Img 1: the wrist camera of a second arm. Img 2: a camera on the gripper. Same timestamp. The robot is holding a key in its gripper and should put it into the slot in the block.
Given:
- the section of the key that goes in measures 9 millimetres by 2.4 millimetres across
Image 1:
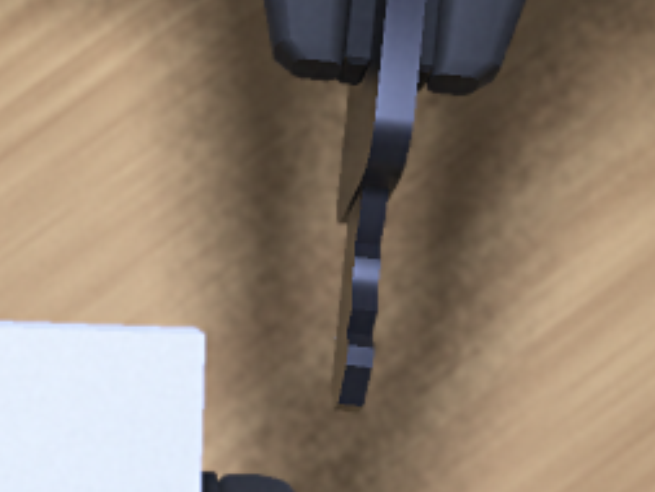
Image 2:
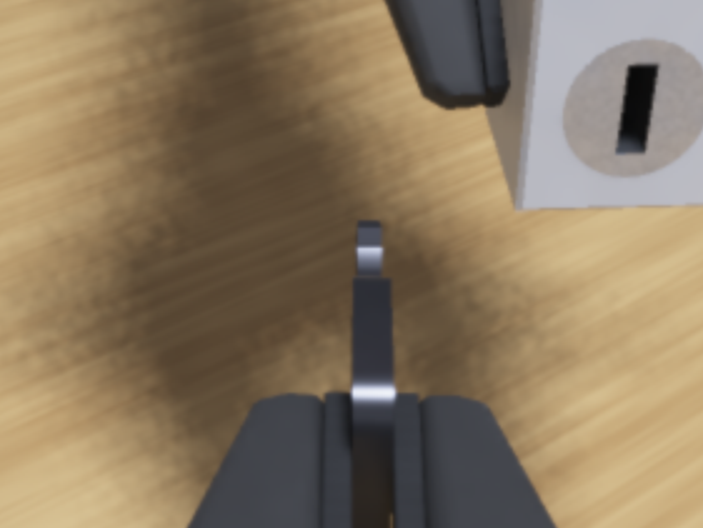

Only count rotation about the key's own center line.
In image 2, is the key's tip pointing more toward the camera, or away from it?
away

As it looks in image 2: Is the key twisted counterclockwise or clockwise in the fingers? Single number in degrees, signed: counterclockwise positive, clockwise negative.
0
